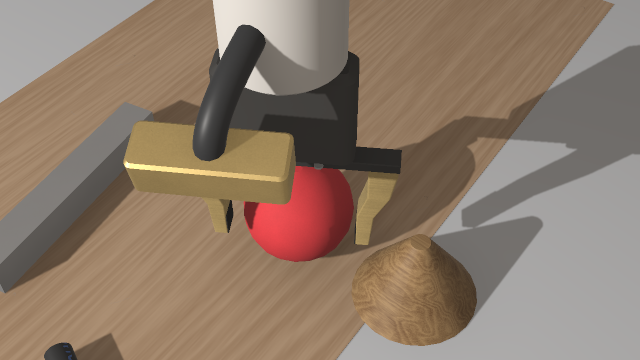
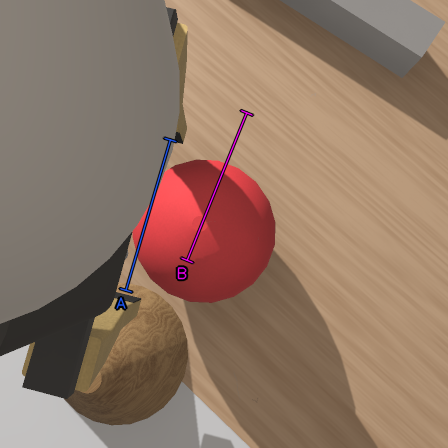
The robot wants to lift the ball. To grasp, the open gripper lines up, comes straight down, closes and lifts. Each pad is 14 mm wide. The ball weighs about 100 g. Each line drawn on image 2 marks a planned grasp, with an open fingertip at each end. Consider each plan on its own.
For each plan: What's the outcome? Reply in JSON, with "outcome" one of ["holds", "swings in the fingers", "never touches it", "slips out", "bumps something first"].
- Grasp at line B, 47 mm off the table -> {"outcome": "bumps something first"}
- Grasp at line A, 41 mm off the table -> {"outcome": "slips out"}
